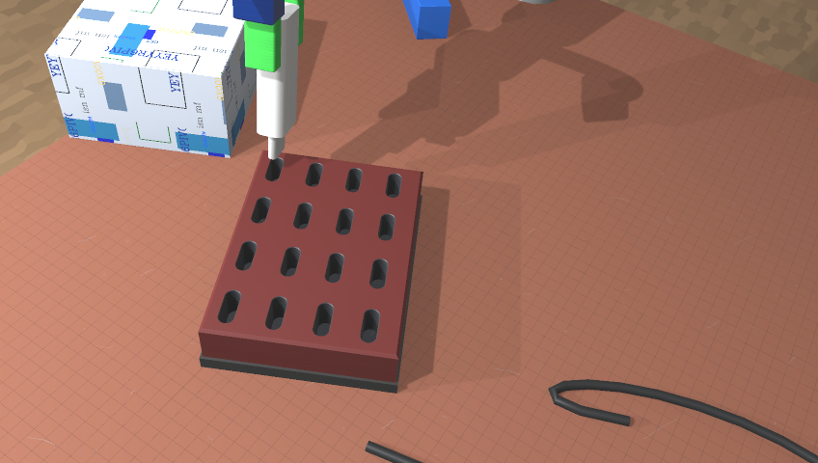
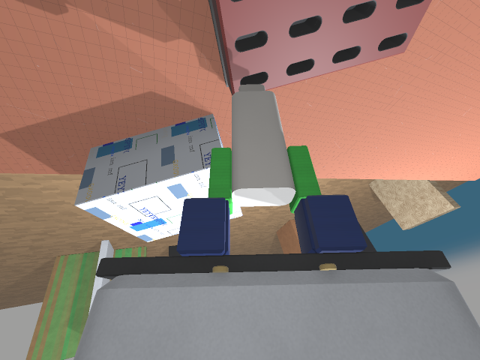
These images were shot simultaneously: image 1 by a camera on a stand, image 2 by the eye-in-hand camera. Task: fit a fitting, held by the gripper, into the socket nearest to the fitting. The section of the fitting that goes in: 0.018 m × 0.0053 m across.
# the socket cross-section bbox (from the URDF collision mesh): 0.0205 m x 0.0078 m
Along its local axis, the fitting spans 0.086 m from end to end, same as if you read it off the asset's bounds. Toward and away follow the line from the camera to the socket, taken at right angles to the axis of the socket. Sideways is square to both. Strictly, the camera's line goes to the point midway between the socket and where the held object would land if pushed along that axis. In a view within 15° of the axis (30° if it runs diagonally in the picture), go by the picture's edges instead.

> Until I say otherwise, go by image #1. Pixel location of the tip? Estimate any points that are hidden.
[276, 152]
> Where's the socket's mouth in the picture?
[274, 169]
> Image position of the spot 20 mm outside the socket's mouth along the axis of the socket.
[273, 143]
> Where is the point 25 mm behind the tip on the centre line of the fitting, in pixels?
[277, 114]
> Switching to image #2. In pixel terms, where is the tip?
[251, 88]
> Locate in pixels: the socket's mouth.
[254, 80]
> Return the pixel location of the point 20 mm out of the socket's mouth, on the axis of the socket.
[262, 95]
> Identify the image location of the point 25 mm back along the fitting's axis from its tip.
[253, 110]
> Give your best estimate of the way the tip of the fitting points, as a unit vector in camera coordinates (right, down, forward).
[-0.02, -0.84, 0.54]
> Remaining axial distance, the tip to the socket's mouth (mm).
9 mm
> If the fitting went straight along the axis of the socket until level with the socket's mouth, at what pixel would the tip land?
[248, 81]
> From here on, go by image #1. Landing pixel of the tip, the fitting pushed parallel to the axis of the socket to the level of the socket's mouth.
[277, 164]
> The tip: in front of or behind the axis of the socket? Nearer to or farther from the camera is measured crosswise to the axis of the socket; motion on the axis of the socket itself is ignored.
behind
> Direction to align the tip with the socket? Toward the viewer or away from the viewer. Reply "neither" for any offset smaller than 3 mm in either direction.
toward
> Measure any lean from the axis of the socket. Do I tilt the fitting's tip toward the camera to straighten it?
No.
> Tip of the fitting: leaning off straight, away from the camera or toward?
Toward
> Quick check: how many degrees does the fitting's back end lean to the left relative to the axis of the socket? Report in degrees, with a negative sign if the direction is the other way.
-3
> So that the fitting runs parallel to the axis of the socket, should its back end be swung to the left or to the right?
left
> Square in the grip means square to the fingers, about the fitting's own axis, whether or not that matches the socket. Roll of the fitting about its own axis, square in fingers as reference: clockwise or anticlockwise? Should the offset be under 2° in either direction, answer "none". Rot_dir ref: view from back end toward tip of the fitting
none
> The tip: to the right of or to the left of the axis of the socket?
right
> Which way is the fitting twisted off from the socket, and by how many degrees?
Clockwise, 7°
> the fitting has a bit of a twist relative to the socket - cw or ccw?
cw
